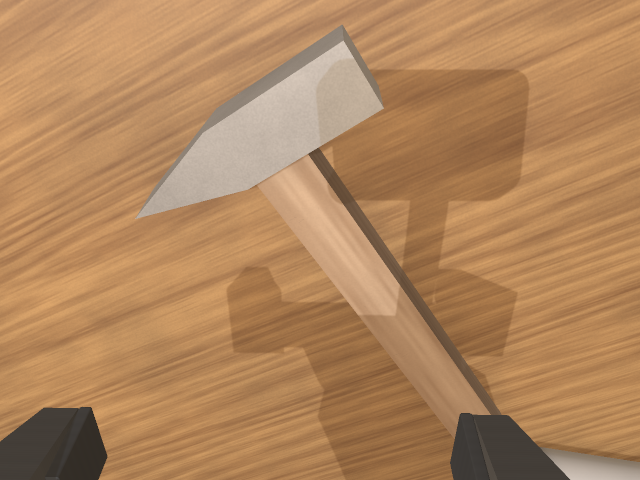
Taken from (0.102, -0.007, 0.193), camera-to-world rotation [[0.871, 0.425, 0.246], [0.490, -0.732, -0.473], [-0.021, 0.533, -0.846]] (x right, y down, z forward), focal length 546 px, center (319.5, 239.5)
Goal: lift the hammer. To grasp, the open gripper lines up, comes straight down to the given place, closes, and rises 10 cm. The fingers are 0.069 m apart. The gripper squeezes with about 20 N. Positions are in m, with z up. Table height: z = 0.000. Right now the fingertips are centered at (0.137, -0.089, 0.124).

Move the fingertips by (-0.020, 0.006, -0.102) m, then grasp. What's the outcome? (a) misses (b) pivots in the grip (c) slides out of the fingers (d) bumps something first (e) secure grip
e
